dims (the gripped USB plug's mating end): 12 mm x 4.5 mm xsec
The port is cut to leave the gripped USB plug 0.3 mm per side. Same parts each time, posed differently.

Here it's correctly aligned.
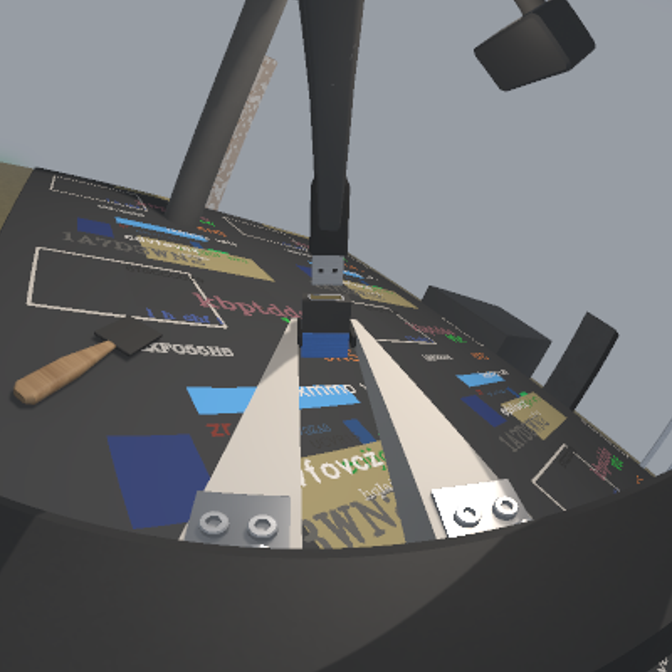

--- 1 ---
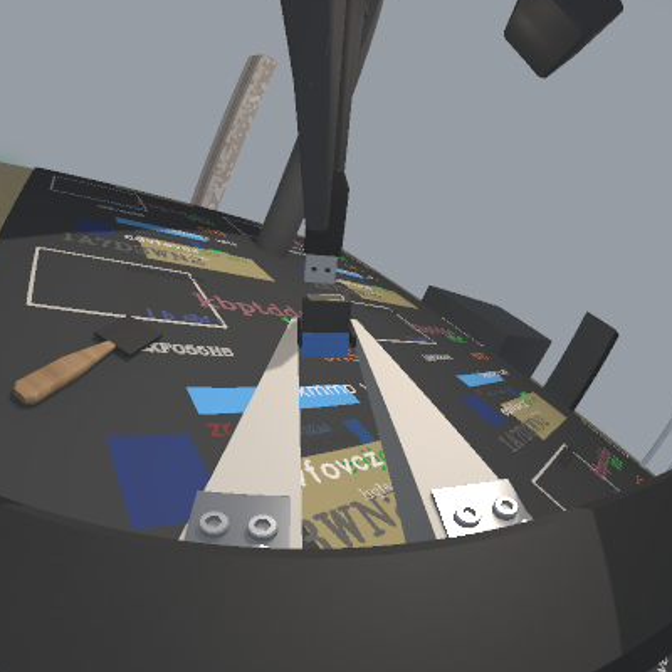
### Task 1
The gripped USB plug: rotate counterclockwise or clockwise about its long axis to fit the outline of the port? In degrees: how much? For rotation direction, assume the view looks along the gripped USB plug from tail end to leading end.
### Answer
Clockwise, 1°

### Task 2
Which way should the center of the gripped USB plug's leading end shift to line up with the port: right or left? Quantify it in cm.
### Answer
Right, 0.32 cm
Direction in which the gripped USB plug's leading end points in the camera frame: [-0.08, 0.92, 0.39]

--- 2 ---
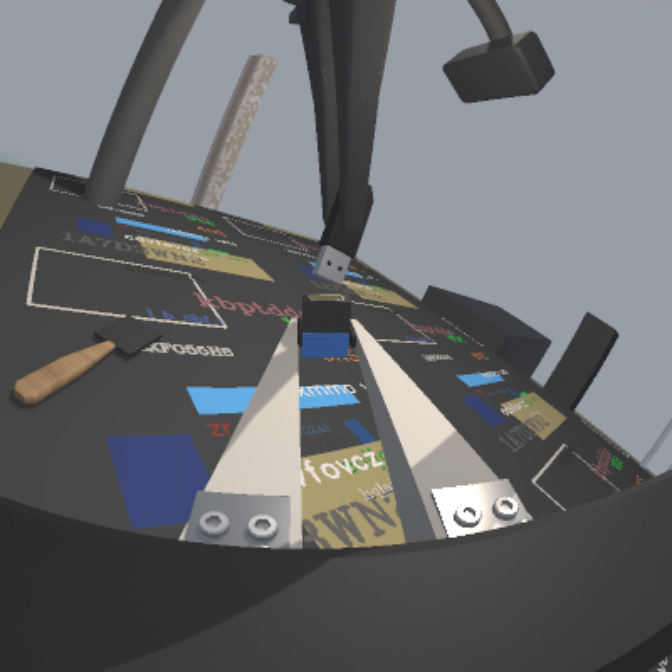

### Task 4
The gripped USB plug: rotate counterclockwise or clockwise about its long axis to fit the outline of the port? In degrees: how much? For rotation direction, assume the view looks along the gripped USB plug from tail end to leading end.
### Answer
Clockwise, 22°

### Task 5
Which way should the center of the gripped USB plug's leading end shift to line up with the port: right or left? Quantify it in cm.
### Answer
0.00 cm
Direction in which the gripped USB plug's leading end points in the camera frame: [-0.35, 0.93, -0.13]

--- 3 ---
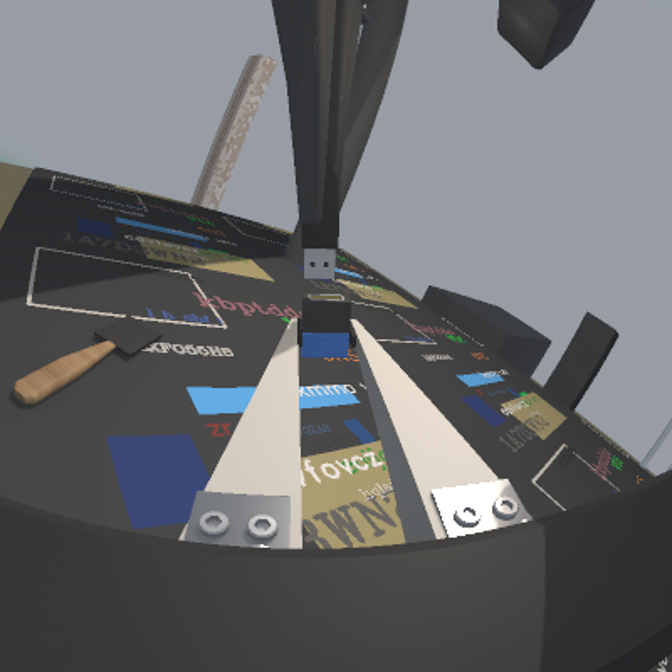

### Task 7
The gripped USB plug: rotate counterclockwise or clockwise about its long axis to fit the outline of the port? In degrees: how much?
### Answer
Counterclockwise, 2°

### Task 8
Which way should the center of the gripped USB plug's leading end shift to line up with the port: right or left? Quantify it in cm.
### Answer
Right, 0.32 cm
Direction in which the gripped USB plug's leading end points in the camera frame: [-0.01, 0.97, 0.23]

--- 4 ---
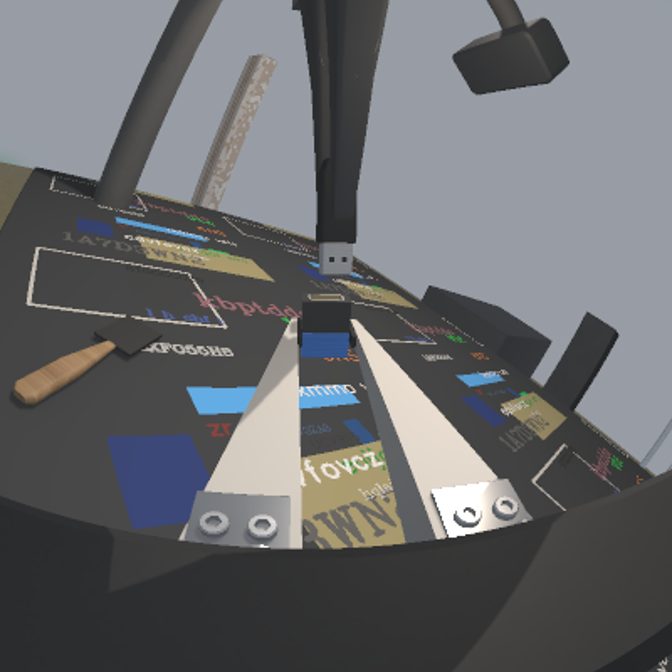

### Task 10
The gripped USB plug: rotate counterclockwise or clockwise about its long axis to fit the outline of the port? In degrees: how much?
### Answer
Clockwise, 15°

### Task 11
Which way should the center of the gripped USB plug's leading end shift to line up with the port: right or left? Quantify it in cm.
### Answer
Left, 0.32 cm
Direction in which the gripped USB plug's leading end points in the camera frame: [-0.01, 0.99, 0.12]

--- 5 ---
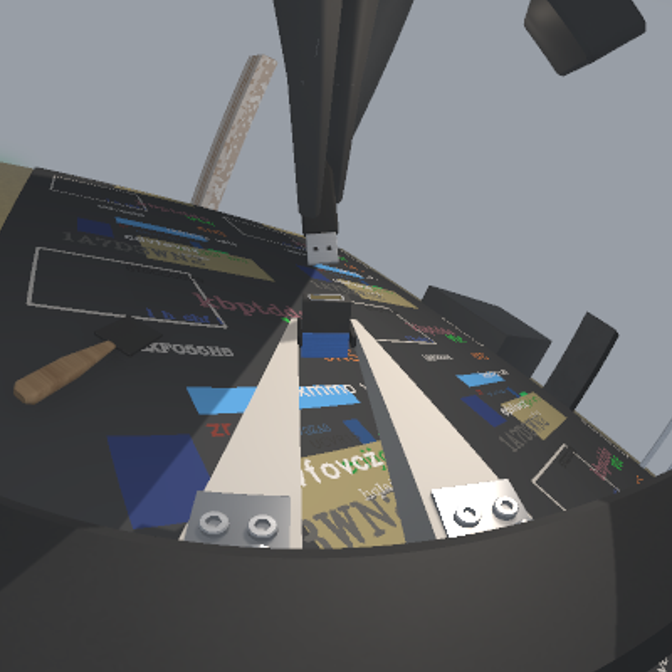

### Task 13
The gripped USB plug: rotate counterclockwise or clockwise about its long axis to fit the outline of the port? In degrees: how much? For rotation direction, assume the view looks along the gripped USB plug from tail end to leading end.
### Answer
Counterclockwise, 3°

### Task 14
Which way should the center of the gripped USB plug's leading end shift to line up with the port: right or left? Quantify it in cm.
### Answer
Right, 0.17 cm
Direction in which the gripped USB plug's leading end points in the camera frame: [0.07, 0.99, -0.09]

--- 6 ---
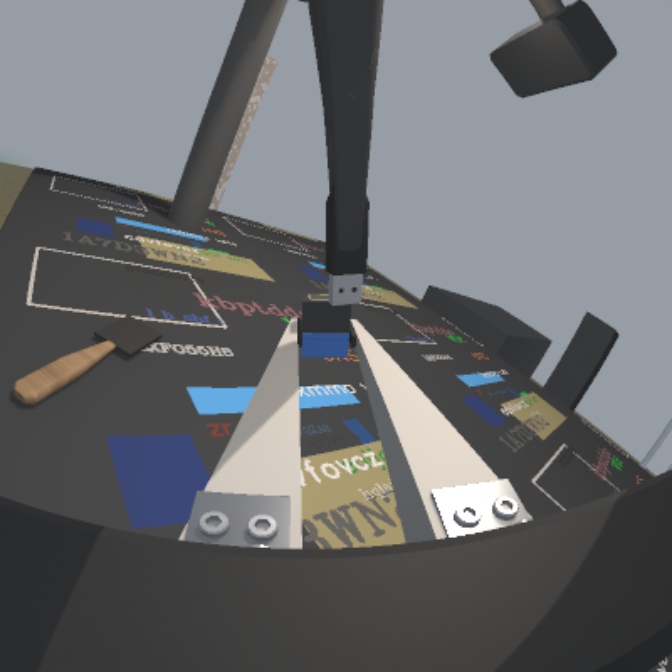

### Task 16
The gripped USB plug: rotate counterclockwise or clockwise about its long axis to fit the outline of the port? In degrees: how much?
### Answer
Clockwise, 16°

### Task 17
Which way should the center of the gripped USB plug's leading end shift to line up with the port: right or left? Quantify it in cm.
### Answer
Left, 0.74 cm
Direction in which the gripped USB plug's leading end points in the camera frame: [0.01, 0.96, 0.29]

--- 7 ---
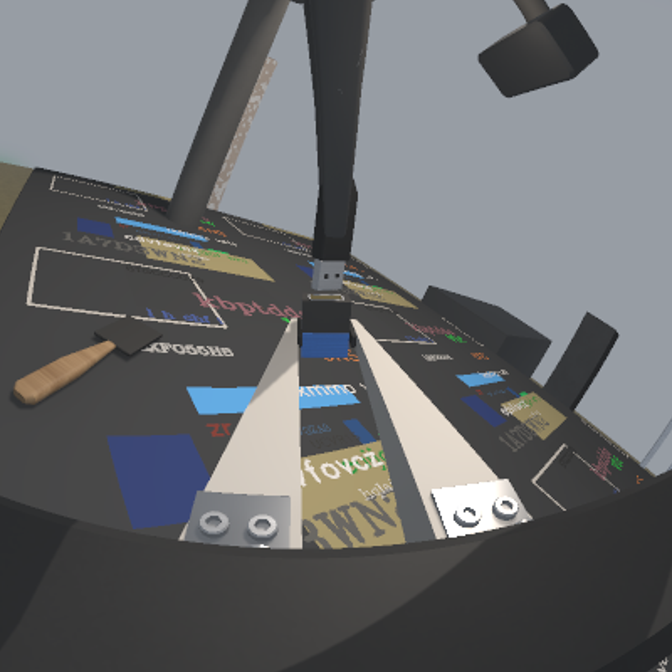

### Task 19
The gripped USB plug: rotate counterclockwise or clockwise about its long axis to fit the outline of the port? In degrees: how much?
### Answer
Clockwise, 32°

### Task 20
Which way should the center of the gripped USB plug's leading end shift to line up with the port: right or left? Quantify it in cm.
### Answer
0.00 cm
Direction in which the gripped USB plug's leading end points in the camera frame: [-0.10, 0.96, 0.25]
